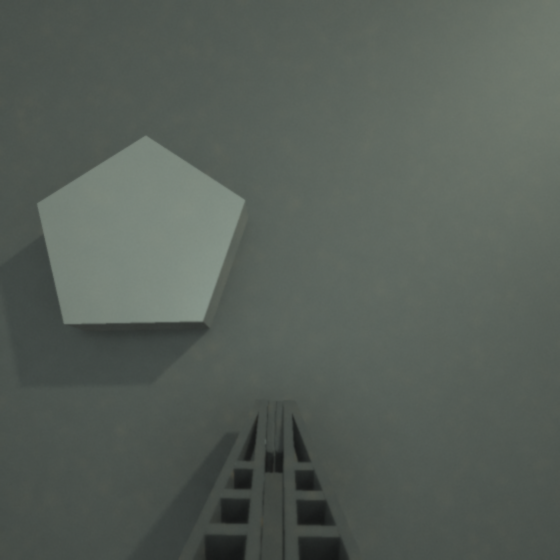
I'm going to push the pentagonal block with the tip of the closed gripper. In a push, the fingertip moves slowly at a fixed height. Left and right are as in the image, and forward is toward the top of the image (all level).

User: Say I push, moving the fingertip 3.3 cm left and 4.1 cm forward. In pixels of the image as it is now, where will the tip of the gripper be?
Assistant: (165, 267)

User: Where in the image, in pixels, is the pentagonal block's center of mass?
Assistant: (146, 241)

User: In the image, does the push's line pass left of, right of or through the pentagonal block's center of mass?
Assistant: Through it

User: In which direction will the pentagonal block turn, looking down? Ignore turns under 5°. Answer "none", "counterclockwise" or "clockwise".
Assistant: none
